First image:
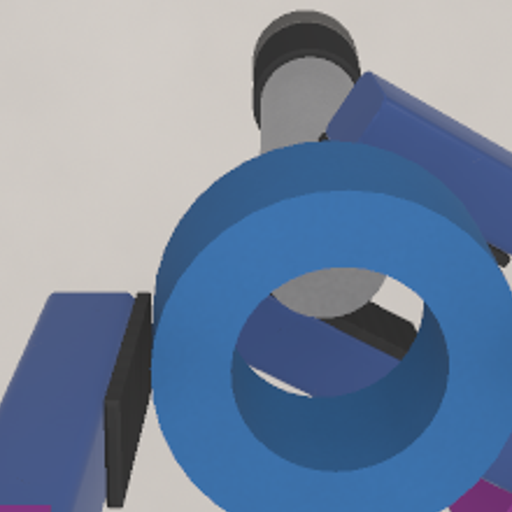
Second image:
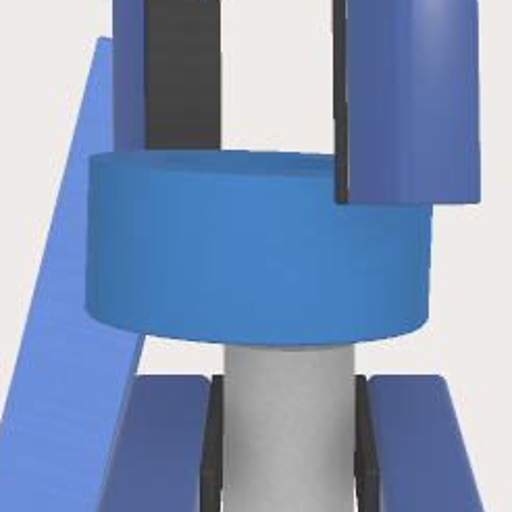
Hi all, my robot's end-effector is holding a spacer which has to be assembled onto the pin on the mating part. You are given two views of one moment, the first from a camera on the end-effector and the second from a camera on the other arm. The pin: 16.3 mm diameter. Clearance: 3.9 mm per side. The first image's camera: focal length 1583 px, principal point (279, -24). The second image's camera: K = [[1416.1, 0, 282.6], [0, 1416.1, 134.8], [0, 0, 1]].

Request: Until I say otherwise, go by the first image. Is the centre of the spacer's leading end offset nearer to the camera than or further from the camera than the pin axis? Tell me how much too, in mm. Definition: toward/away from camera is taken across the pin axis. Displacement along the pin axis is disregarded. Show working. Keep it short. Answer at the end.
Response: The first image: leading end at (325, 304), pin at (324, 255)
The second image: leading end at (256, 312), pin at (289, 341)
Let g be the gap along the axis, d the offset away from the first image's camera, and s the offset to the right in the first image
s ≈ -0.5 mm
In the first image it looks 5.8 mm out along the axis: 0.36 g + 0.93 d = 5.8
In the second image it looks 3.5 mm out along the axis: 0.99 g - 0.09 d - 0.11 s = 3.5
Solving: g = 3.9 mm, d = 4.7 mm
Answer: further, 4.7 mm

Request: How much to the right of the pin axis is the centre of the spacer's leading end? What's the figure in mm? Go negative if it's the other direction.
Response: -0.5

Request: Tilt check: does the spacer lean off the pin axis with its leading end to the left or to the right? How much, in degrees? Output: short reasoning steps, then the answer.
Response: Leading end at (325, 304)
10 mm back along its center line: (333, 339)
If it were straight, that would be at (328, 338)
The difference has a component of 4.8 px to the right
At about 8.67 px/mm, that's 4.8 / 8.67 = 0.6 mm
Its tail end leans asin(0.6 / 10) = 3° that way, so its leading end points to the left
Answer: left, 3 degrees

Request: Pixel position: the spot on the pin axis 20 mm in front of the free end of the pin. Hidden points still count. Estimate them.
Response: (330, 321)

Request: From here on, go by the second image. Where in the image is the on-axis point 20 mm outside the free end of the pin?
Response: (290, 179)

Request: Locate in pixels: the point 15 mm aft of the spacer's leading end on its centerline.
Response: (261, 189)

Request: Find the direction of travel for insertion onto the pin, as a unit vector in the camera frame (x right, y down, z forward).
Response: [-0.01, 1.00, 0.00]

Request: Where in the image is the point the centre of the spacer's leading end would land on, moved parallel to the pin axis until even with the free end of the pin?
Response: (256, 344)

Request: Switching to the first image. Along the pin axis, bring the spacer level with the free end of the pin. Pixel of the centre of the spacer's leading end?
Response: (323, 292)

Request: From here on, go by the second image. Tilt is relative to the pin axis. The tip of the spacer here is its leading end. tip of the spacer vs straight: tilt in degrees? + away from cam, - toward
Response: +3°

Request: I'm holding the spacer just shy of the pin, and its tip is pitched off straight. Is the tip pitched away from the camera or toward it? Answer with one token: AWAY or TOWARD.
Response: AWAY
